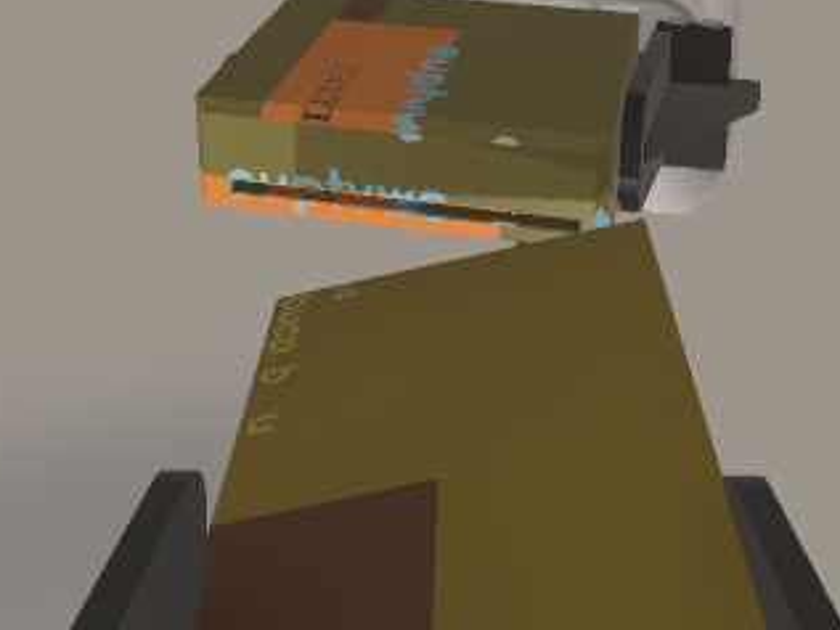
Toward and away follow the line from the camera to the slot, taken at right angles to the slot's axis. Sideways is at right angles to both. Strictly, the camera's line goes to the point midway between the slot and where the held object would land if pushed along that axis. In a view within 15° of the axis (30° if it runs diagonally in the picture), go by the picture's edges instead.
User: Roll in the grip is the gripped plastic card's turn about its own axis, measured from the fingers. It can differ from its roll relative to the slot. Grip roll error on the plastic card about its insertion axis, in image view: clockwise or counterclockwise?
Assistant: counterclockwise

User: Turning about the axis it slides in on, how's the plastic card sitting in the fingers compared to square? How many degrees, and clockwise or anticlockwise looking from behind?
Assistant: 13.8 degrees anticlockwise

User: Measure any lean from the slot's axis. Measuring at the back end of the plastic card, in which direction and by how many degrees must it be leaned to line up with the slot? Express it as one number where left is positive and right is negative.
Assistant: +9.3°

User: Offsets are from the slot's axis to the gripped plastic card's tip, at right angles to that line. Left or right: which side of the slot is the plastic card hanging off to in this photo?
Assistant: right

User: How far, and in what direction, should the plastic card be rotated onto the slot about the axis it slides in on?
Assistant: 13.8 degrees clockwise

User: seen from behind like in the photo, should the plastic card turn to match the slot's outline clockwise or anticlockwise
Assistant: clockwise

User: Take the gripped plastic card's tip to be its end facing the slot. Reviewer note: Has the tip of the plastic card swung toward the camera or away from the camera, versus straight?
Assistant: The tip has swung 10.0° away from the camera.

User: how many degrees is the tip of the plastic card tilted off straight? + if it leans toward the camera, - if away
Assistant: -10.0°

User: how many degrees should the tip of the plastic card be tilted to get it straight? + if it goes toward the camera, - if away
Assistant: +10.0°
